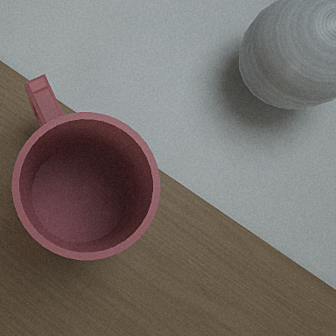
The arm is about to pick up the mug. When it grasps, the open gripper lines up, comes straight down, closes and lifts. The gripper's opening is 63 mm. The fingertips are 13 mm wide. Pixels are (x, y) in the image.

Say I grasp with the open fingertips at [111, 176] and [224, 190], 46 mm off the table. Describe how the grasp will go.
It's held firmly, and lifts cleanly.
